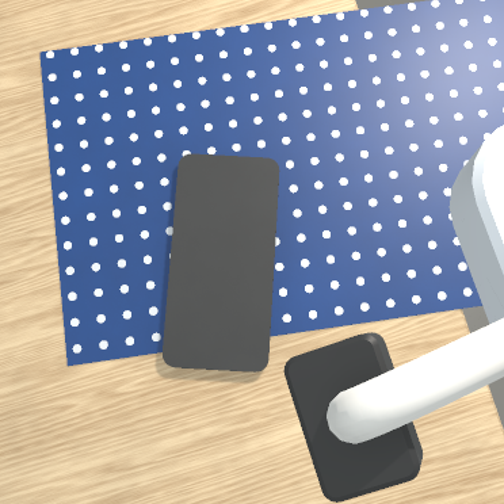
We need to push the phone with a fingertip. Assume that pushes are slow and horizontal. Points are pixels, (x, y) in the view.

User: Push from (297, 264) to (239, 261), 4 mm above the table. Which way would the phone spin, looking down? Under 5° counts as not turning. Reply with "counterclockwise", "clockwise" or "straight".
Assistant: straight
